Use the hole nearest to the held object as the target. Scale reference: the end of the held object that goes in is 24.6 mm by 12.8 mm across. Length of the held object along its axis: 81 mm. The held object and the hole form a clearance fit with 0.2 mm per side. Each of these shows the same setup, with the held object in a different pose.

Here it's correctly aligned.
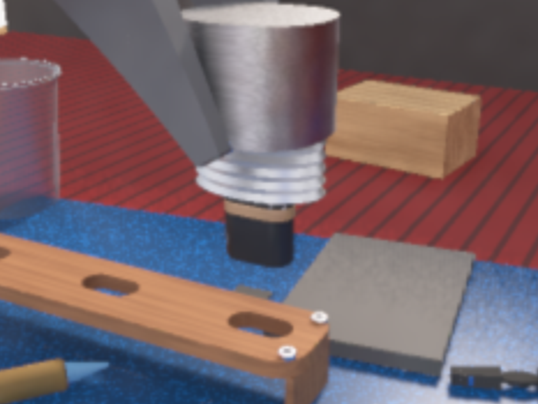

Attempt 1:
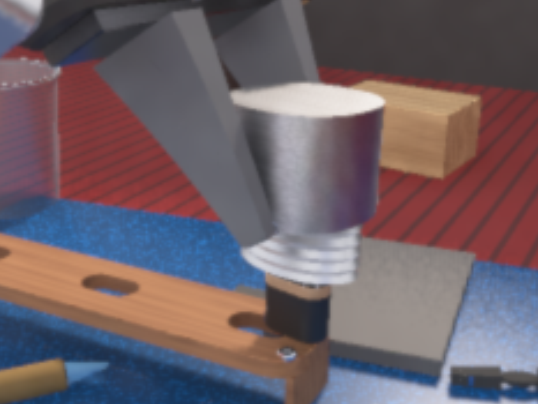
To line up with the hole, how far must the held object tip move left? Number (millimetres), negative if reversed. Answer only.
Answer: 12.6

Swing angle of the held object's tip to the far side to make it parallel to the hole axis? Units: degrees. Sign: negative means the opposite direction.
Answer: 2.0

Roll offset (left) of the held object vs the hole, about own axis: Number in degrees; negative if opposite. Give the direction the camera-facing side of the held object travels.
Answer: 12.6

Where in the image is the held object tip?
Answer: [296, 329]

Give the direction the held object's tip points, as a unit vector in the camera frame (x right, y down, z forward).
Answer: [-0.03, 0.93, 0.37]

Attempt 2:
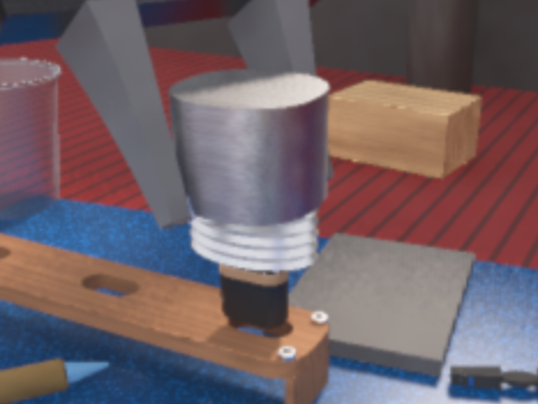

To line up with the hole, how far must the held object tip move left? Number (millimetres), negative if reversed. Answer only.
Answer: -1.8

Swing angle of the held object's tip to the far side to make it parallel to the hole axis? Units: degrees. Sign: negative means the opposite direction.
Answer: -1.3

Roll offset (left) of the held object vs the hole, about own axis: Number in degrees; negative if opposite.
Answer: -0.8

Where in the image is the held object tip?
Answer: [255, 315]

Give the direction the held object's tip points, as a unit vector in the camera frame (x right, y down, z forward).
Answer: [0.00, 0.91, 0.42]

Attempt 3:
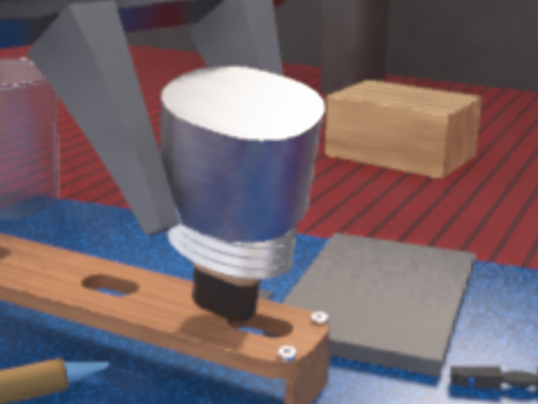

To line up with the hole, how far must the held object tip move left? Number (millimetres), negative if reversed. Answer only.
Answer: -12.8

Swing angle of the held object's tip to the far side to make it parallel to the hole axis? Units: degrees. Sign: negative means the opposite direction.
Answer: -11.5

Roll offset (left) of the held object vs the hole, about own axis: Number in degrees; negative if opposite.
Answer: -2.4

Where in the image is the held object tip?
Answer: [223, 305]

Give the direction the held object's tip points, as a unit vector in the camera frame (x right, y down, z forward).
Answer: [-0.13, 0.82, 0.56]

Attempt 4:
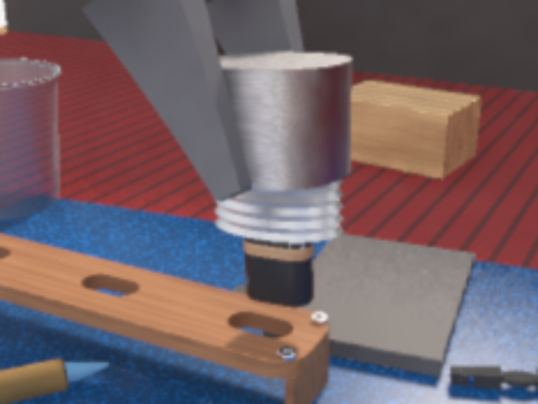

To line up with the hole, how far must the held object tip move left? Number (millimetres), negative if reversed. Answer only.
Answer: 6.8

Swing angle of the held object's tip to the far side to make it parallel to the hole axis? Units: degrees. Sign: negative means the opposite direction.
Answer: 4.8

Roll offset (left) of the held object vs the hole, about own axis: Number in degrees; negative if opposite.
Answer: 0.0

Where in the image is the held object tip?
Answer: [279, 297]

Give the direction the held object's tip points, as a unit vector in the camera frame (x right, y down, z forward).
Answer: [0.01, 0.95, 0.32]

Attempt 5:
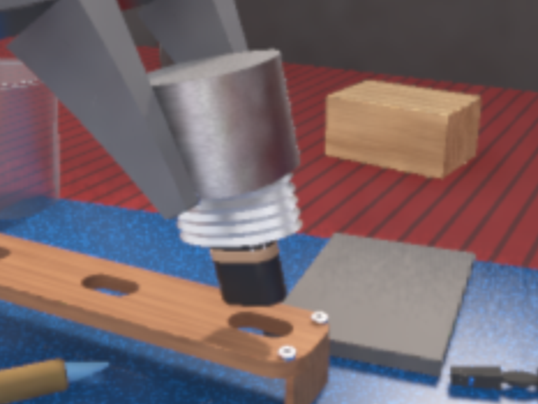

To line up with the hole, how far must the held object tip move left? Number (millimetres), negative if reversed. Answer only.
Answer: -1.7

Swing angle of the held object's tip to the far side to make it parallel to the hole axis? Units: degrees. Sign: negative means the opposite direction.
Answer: 3.7

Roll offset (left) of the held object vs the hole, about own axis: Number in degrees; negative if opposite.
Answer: 0.0

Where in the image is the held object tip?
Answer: [255, 298]

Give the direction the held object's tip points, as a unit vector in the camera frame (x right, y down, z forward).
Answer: [0.18, 0.92, 0.34]

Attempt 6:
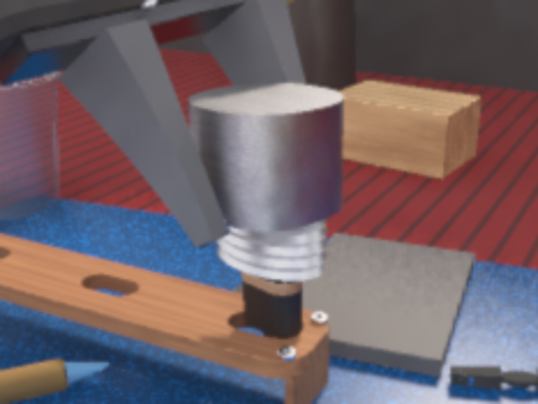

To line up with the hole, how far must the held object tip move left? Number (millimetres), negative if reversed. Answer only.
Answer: 4.6

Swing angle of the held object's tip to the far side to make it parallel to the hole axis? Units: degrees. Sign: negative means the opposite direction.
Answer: 2.1

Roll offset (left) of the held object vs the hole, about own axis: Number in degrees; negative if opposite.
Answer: 19.9

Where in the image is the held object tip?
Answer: [273, 325]

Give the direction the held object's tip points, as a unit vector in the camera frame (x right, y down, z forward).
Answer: [0.02, 0.93, 0.37]

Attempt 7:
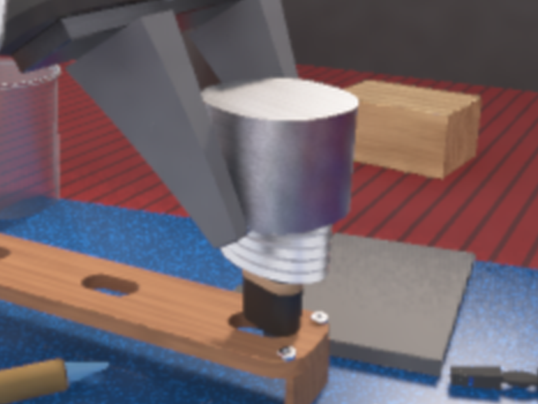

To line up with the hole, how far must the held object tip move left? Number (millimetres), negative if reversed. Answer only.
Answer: 4.0

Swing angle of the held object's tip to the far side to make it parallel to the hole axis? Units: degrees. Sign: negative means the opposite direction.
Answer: -1.4

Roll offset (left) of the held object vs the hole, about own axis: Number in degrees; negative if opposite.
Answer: 19.9

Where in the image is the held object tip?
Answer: [271, 321]

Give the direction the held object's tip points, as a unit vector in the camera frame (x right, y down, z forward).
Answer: [-0.04, 0.91, 0.42]
